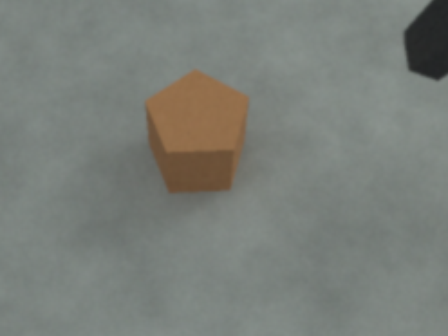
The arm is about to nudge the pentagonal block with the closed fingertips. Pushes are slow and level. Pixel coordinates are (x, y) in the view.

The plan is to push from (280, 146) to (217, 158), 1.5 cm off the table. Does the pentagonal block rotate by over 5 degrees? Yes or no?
Yes
